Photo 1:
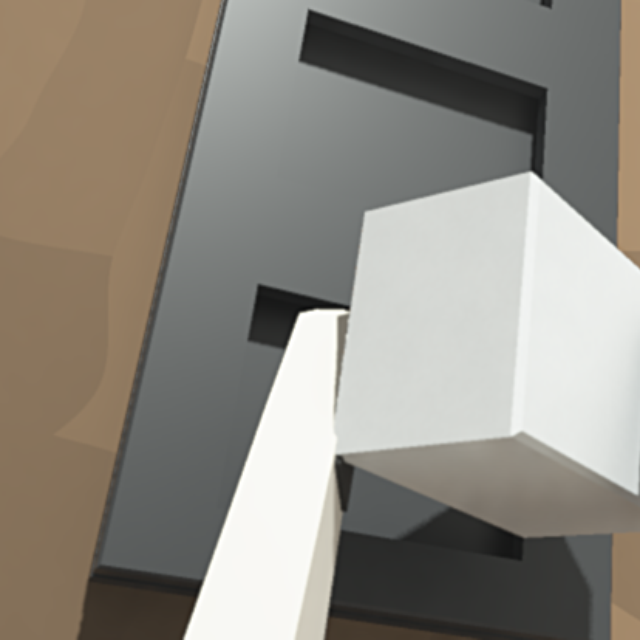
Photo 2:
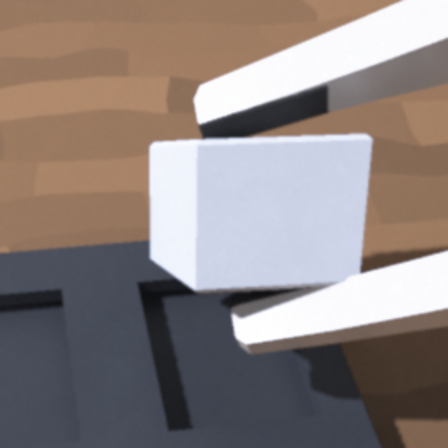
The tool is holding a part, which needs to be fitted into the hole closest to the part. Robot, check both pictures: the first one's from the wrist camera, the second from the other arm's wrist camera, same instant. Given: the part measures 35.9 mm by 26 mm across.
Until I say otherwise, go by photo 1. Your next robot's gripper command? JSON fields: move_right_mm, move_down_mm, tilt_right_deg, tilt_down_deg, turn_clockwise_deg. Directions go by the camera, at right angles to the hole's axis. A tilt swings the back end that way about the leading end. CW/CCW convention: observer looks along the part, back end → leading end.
{"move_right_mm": -0.2, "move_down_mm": -1.2, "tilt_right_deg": -33, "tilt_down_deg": -5, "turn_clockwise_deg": 1}
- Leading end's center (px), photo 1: (444, 385)
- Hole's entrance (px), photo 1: (389, 422)
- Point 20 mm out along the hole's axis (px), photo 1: (449, 369)
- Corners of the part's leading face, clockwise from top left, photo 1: (363, 221), (531, 337), (517, 530), (329, 450)
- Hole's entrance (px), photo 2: (224, 344)
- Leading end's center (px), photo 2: (242, 272)
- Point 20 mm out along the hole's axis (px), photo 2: (238, 265)
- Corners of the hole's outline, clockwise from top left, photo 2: (136, 282), (271, 269), (323, 415), (168, 431)
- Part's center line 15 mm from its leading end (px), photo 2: (246, 181)
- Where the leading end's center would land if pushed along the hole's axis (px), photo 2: (229, 342)
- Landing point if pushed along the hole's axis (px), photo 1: (391, 431)
